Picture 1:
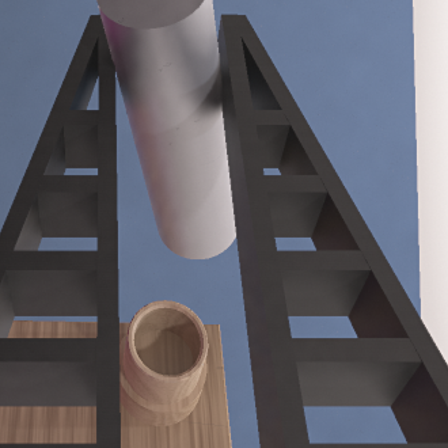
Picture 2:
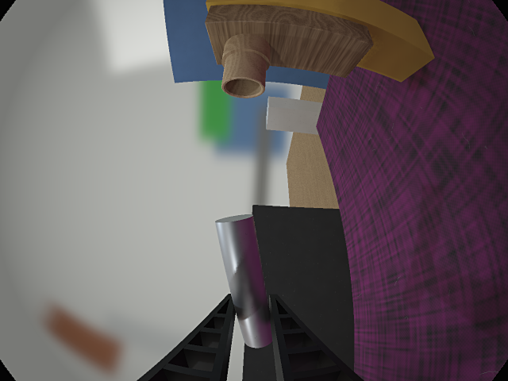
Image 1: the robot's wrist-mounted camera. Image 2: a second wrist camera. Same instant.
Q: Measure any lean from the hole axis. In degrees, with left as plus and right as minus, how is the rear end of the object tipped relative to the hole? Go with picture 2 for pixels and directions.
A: -12.8°
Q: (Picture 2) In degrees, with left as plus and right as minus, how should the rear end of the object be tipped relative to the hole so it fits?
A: +12.8°
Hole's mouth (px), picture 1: [167, 339]
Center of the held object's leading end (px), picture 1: [197, 220]
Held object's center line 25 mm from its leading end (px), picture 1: [186, 161]
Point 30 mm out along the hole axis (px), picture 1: [179, 293]
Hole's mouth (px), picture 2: [243, 89]
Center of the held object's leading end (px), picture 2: [234, 218]
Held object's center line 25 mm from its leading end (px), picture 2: [242, 264]
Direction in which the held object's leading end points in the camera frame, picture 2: [-0.16, -0.99, -0.01]
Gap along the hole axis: 68.3 mm
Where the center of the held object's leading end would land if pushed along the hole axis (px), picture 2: [243, 89]
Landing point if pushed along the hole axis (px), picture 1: [167, 339]
